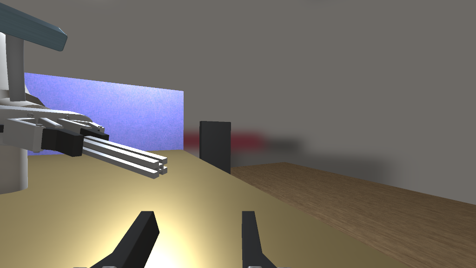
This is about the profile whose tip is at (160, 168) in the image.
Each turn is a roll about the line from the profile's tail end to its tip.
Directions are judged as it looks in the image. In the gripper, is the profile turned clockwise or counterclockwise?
counterclockwise

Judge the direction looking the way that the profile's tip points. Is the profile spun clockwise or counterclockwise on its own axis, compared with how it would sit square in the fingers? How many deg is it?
clockwise, 8.9°
